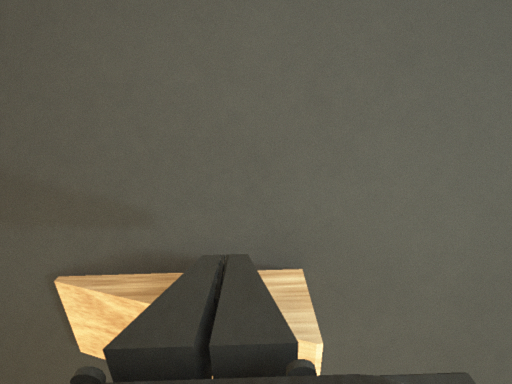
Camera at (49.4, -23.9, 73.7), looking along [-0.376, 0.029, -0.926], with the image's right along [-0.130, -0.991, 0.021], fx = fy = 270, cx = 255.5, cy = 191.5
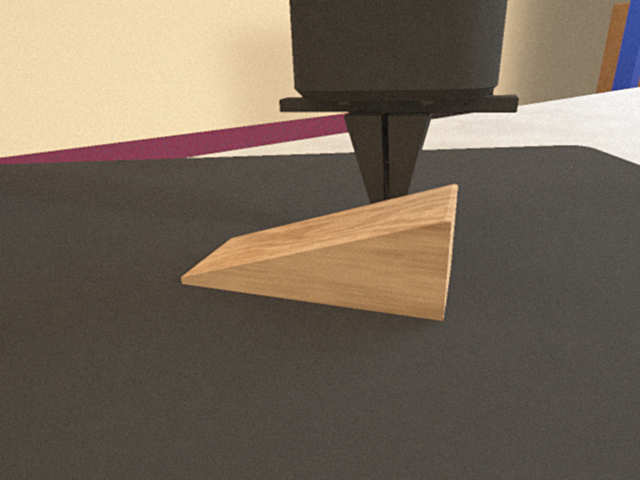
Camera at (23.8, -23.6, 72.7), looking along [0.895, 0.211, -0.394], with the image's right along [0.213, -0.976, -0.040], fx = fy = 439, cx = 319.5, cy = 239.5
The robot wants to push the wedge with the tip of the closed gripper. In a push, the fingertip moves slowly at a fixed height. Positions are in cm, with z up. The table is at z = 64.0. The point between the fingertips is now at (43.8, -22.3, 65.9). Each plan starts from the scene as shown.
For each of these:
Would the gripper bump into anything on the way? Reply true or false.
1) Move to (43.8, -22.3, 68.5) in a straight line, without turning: false
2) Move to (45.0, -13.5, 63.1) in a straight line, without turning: true
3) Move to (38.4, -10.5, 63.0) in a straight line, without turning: true
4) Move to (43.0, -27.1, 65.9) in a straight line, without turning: false
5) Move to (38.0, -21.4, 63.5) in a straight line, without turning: true
